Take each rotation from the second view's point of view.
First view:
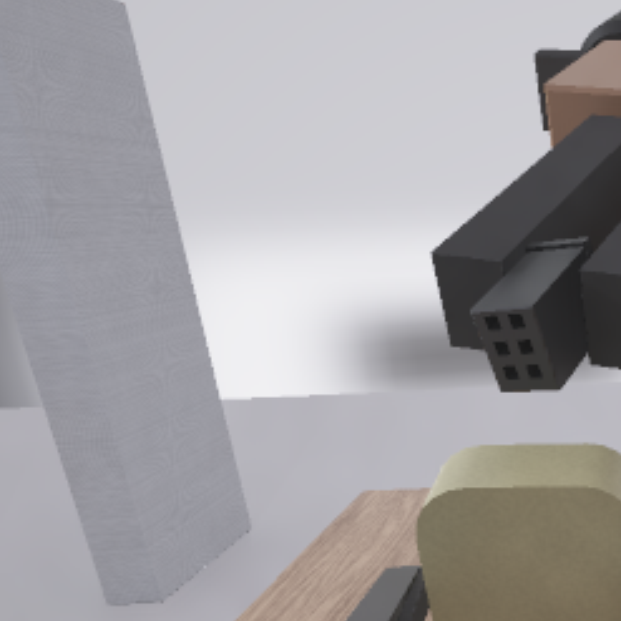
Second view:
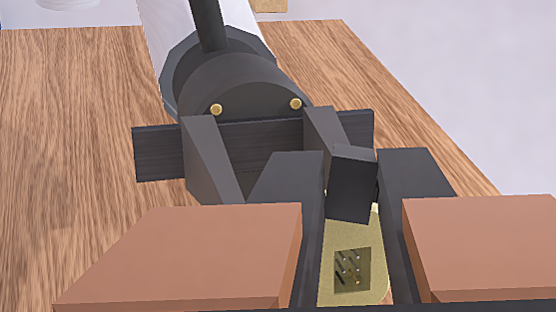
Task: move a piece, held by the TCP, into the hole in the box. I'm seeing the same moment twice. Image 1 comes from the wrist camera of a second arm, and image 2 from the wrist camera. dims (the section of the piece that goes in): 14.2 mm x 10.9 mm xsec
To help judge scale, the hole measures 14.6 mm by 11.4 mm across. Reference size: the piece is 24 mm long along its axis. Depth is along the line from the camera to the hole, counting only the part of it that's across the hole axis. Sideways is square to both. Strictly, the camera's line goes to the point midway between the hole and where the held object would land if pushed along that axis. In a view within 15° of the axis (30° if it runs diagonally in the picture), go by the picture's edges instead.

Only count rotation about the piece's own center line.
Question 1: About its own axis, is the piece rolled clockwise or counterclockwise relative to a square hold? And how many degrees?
Clockwise, 11 degrees
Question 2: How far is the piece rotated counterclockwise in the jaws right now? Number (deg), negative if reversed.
-11
